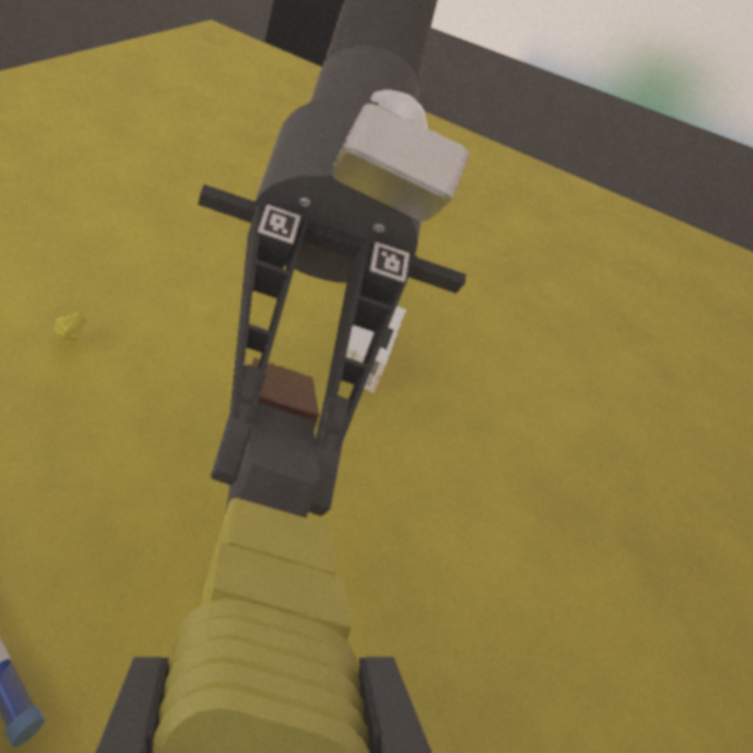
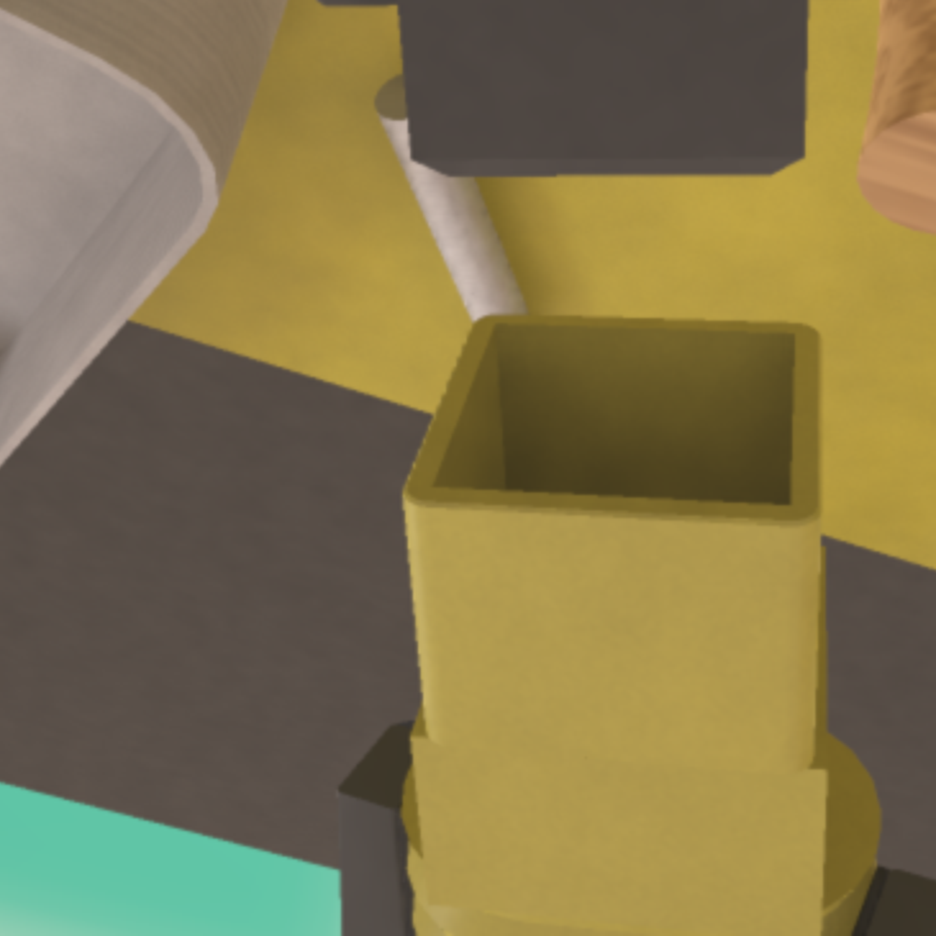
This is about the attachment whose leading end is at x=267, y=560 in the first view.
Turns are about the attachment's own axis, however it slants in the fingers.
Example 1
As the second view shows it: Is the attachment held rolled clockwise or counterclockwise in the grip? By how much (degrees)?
counterclockwise, 16.1°
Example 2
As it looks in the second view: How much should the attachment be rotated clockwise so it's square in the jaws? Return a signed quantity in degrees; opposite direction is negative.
16.1
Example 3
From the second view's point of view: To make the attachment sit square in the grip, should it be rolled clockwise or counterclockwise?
clockwise
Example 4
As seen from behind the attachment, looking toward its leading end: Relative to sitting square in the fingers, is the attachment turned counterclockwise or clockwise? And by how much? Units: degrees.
clockwise, 16.1°
